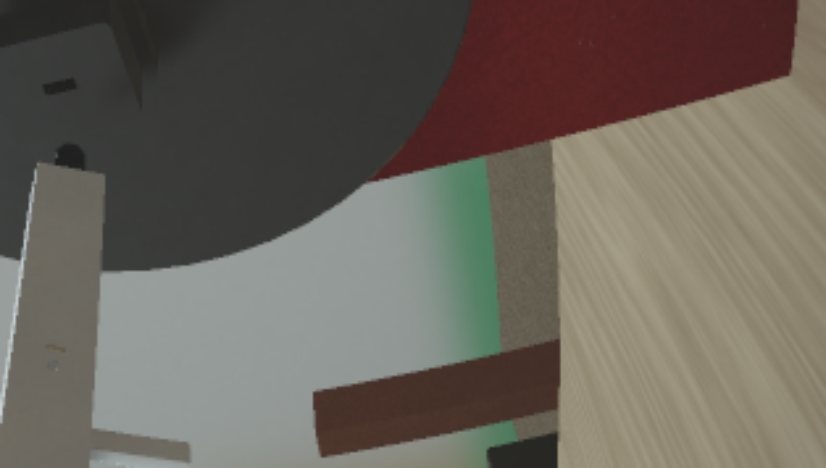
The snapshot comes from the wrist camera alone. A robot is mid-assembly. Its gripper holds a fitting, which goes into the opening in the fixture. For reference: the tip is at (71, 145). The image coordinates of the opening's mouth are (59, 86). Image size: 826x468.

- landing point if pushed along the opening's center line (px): (73, 128)

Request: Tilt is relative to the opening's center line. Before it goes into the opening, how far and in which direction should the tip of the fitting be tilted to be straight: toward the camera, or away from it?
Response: 2° toward the camera
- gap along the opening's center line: 3.4 mm

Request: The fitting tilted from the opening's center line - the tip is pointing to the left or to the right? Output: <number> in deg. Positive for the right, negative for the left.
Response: -1
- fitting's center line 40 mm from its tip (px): (45, 403)

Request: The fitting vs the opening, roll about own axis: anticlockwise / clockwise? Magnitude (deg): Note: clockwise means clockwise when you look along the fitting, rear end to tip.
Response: clockwise, 30°

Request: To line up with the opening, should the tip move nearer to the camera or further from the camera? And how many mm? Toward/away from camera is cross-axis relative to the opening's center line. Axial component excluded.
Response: nearer, 6.1 mm
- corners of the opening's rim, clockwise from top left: (41, 85), (73, 77), (78, 88), (46, 95)
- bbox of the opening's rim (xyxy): [41, 77, 78, 95]
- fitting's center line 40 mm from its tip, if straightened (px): (35, 412)
